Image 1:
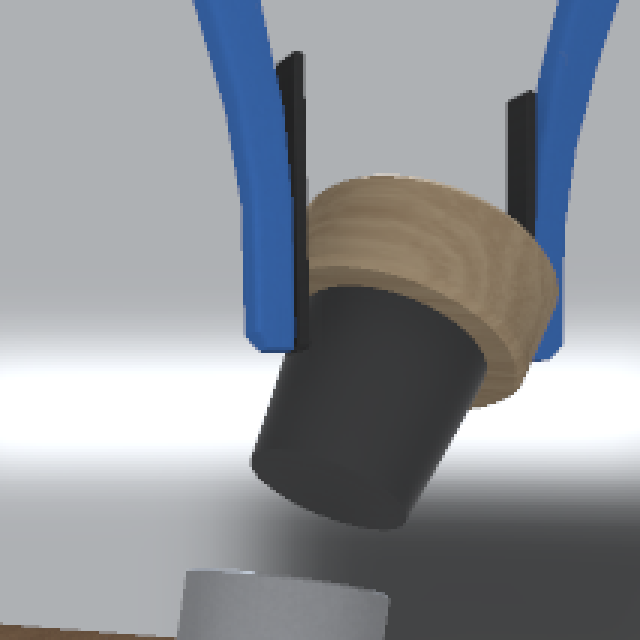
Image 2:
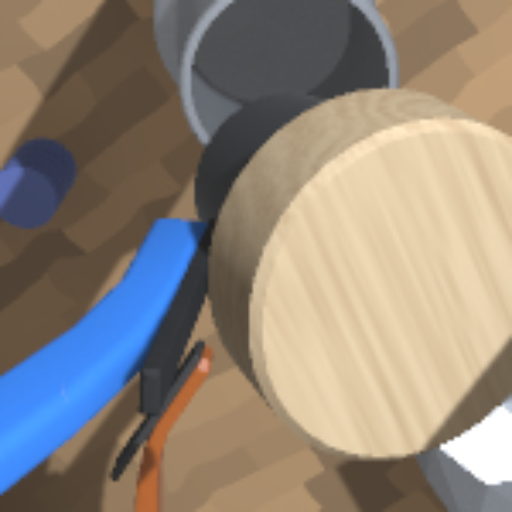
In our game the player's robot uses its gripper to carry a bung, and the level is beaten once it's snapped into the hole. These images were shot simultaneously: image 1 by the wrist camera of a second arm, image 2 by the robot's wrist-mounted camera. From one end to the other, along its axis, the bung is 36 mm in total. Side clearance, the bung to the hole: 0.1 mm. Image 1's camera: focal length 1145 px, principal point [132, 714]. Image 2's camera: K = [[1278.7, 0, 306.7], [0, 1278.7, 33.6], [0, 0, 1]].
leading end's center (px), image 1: [327, 491]
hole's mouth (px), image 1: [287, 583]
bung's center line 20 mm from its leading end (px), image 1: [384, 362]
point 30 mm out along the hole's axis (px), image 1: [317, 377]
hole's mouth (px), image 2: [290, 80]
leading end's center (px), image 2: [280, 180]
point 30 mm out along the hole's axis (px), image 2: [317, 151]
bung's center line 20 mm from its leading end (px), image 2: [350, 238]
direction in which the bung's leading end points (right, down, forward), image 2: [-0.41, -0.22, 0.88]
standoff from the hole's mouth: 12.6 mm
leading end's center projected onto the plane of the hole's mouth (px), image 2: [271, 149]
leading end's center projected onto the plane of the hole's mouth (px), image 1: [313, 582]
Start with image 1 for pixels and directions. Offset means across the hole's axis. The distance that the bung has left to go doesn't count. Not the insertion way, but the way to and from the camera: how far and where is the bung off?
9.1 mm too close to the camera
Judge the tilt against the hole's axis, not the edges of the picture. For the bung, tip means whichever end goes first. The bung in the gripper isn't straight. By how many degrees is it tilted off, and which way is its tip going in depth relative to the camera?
10°, tip toward the camera
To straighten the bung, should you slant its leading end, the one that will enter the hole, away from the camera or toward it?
away
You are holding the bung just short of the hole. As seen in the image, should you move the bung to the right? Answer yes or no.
No
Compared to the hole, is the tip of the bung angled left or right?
Left.
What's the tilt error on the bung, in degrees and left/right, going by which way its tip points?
15° left
